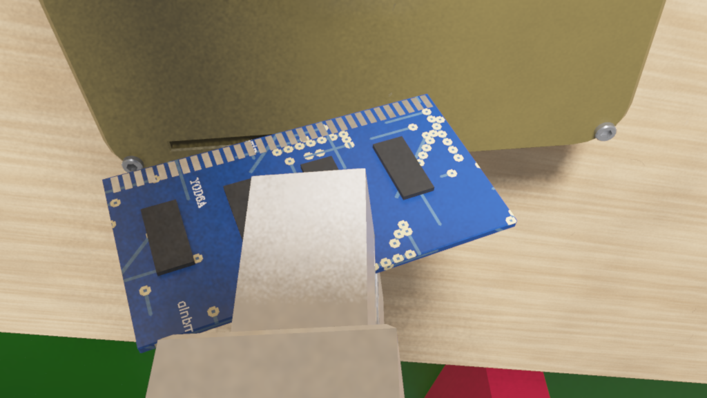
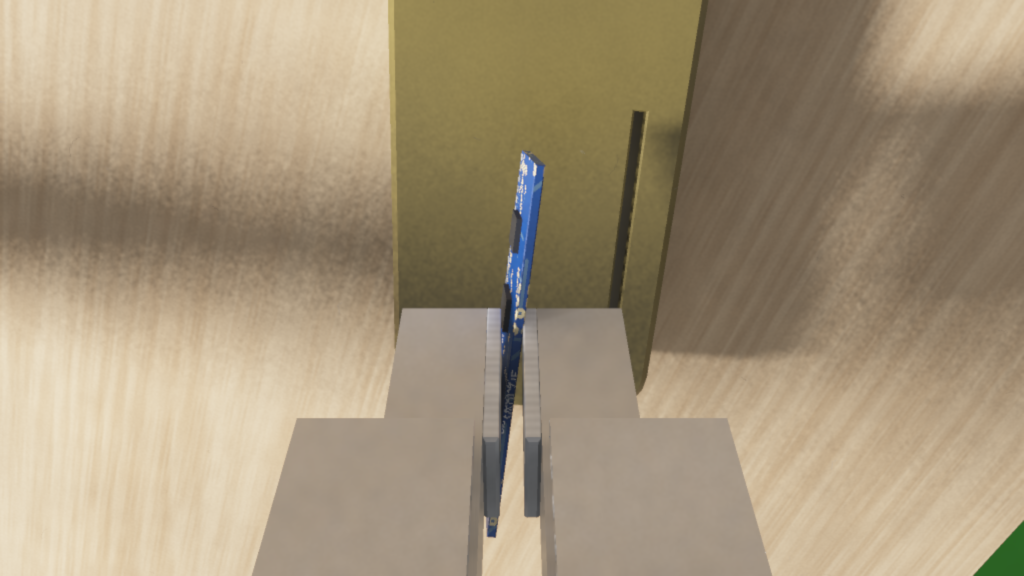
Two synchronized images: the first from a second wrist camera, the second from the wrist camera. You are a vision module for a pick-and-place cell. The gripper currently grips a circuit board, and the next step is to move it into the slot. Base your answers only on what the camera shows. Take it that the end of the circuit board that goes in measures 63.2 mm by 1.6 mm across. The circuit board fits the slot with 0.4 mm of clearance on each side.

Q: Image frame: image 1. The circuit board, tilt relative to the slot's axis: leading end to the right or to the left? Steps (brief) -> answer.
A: Leading end at (275, 135)
10 mm back along its center line: (293, 173)
If it were straight, that would be at (273, 172)
The difference has a component of 19.8 px to the right
At about 5.66 px/mm, that's 19.8 / 5.66 = 3.5 mm
Its rear end leans asin(3.5 / 10) = 20° that way, so its leading end points to the left
=> Left
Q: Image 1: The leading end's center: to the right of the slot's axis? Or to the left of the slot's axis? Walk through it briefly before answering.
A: Leading end at (275, 135), slot at (300, 137)
Gap along the axis ≈ 26.8 mm
Pushed straight in, it lands at (281, 54)
Its miss has a component of 22.2 px to the left
Scale that way ≈ 4.35 px/mm
Offset = 22.2 / 4.35 = 5.1 mm
=> Left
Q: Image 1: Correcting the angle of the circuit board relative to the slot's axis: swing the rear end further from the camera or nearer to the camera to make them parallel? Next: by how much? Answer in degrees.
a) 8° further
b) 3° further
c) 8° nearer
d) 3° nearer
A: d
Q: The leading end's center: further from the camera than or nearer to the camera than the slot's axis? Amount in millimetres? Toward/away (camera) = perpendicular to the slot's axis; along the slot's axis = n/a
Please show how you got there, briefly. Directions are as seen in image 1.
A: Image 1: leading end at (275, 135), slot at (300, 137)
Image 2: leading end at (505, 309), slot at (622, 248)
Let g be the gap along the axis, d the offset away from image 1's camera, and s the offset to the right in image 1
s ≈ -5.1 mm
In image 1 it looks -0.1 mm out along the axis: 0.66 g + 0.76 d + 0.02 s = -0.1
In image 2 it looks -23.7 mm across the axis (right is positive): 0.95 d + 0.33 s = -23.7
Solving: g = 26.7 mm, d = -23.2 mm
=> 23.2 mm nearer
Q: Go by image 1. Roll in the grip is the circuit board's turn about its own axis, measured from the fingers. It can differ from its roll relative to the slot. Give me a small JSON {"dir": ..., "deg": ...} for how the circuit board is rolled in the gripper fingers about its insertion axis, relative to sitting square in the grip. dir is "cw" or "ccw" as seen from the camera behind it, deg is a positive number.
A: {"dir": "cw", "deg": 7}
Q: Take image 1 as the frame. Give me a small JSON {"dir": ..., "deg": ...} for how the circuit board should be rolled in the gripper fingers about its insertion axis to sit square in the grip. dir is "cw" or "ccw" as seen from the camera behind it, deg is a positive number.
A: {"dir": "ccw", "deg": 7}
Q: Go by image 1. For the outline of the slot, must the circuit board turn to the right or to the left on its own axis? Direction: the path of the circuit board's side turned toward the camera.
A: Left
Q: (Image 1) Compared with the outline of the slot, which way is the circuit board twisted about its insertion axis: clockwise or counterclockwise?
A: It's twisted clockwise.
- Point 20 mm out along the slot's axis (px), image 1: (298, 196)
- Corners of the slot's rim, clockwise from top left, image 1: (170, 142), (429, 124), (429, 131), (172, 150)
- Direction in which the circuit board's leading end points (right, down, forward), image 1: [-0.38, -0.73, 0.57]
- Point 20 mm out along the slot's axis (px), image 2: (625, 296)
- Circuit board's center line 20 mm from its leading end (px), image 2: (510, 336)
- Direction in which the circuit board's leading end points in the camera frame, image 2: [-0.05, -0.21, 0.98]
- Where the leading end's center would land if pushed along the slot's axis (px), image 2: (515, 244)
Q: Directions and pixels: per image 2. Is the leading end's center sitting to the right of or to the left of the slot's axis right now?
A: Left
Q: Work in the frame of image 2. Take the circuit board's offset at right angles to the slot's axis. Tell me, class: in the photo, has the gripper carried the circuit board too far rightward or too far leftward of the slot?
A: It has carried it too far leftward.
